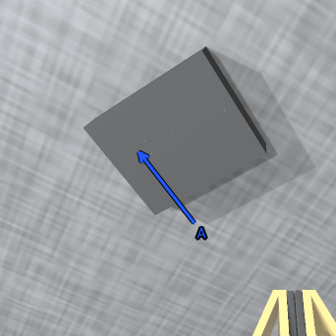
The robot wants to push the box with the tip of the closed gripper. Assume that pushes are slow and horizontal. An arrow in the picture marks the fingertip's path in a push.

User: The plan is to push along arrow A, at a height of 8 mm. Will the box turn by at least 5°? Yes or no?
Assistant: Yes
